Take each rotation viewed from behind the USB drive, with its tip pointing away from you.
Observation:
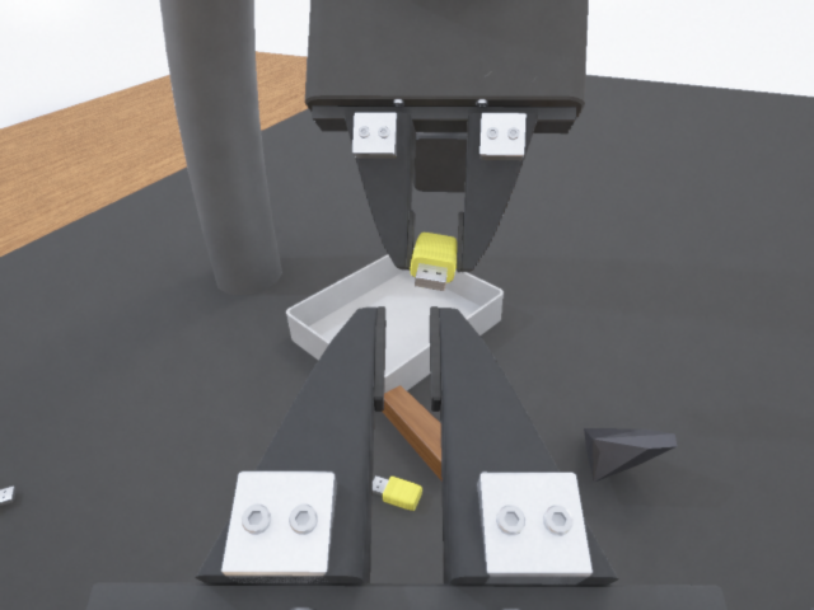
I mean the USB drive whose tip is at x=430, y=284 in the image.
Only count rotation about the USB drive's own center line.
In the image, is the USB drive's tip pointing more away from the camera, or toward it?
toward
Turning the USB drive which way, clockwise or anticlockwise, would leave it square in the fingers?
clockwise
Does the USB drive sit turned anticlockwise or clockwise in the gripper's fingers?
anticlockwise
